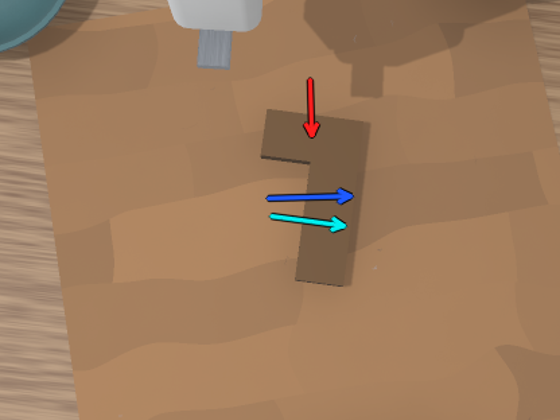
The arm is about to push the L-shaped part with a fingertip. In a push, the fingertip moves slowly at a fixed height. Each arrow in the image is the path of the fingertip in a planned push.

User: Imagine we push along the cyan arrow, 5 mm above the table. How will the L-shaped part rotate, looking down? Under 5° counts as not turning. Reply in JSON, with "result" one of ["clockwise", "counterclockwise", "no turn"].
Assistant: {"result": "counterclockwise"}
